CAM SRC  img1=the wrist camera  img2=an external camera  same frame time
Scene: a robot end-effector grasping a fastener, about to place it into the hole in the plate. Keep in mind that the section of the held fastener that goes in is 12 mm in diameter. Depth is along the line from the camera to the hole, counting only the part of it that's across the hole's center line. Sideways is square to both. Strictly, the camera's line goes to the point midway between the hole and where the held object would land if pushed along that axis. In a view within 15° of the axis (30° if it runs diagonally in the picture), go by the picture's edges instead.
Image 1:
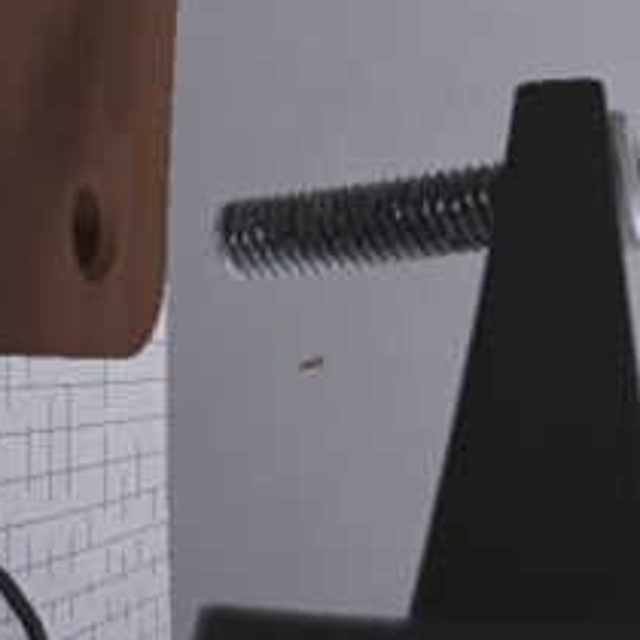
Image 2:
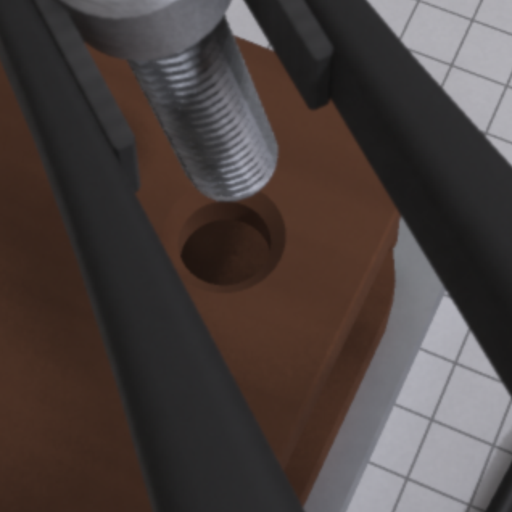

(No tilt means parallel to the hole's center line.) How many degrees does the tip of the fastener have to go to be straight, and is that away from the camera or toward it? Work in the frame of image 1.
7°, toward the camera

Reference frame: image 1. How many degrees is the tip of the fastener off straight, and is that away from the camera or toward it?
7°, away from the camera

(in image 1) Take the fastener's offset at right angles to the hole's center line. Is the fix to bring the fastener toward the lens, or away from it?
Toward the lens, 1.2 mm.

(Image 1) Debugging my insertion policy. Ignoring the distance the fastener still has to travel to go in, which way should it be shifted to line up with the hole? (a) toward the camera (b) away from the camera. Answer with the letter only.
a

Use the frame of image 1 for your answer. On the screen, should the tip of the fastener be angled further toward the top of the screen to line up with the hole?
Yes

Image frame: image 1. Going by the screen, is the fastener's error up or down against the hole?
The error is down on the screen.

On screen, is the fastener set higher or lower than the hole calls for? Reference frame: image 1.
lower
